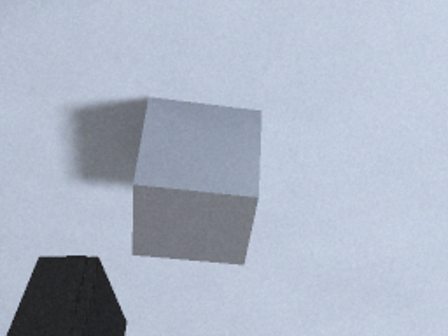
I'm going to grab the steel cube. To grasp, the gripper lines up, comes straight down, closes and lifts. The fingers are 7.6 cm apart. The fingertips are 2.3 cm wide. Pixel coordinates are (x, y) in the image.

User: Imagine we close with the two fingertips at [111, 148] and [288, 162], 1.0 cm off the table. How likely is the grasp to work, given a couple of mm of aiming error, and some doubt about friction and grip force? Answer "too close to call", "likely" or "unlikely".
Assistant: likely
